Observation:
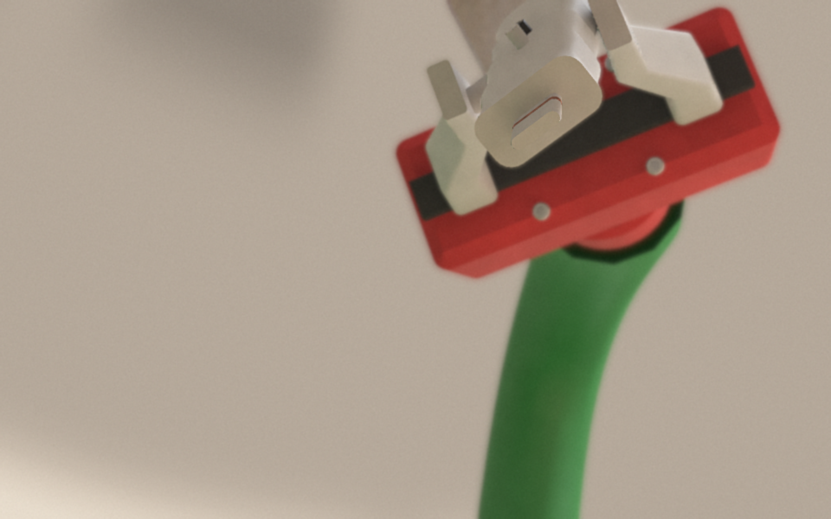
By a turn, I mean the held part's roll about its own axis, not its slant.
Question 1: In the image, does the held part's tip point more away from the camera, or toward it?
Toward
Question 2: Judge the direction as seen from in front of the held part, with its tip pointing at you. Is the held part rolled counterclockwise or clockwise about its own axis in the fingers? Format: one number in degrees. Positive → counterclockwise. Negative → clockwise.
16
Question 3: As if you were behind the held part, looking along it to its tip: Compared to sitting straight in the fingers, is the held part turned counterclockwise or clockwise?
Clockwise
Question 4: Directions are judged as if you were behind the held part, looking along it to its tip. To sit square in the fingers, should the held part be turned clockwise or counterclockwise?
Counterclockwise
